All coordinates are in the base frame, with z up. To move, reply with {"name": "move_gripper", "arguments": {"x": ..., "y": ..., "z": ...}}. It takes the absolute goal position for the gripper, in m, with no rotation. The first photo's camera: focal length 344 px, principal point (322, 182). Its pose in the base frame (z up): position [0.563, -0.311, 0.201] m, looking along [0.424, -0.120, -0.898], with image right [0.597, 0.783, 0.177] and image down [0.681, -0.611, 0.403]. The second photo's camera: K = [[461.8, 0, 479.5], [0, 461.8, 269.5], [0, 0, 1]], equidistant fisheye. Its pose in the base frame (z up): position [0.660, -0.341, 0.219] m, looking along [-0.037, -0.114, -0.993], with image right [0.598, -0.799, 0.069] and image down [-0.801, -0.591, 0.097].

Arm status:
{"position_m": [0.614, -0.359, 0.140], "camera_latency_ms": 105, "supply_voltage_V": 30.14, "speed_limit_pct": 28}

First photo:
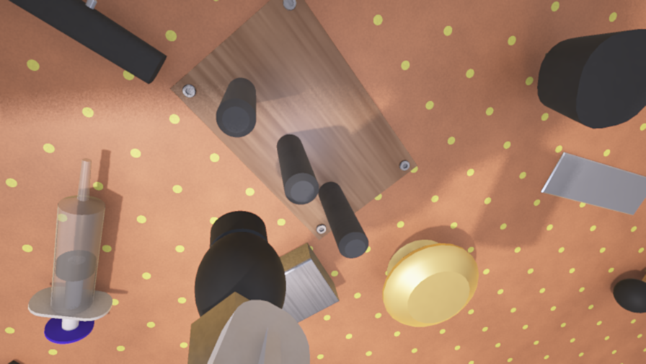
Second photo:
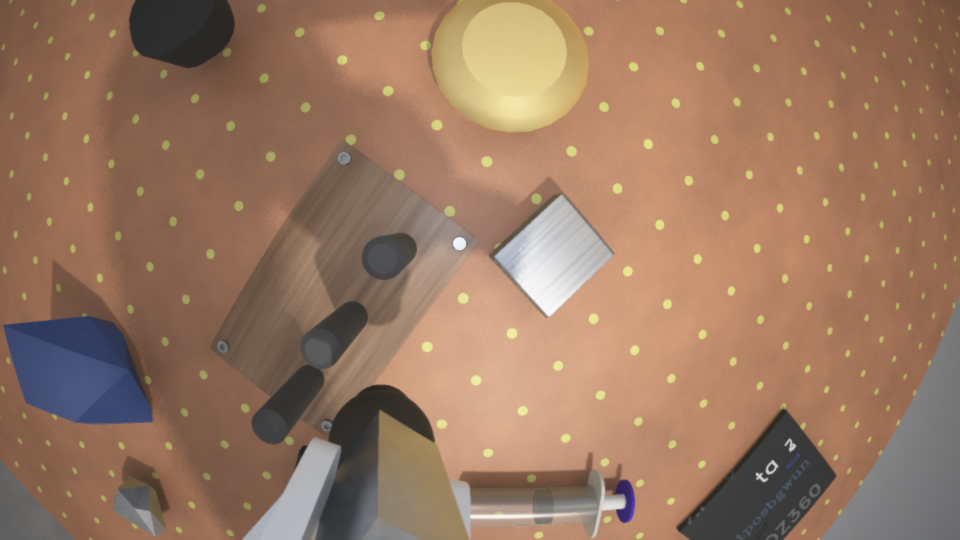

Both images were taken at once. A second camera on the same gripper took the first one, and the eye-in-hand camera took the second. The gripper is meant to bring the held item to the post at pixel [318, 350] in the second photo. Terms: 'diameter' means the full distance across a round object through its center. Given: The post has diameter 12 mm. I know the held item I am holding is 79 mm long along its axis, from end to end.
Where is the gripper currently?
[0.614, -0.359, 0.140]
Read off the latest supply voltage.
30.14 V
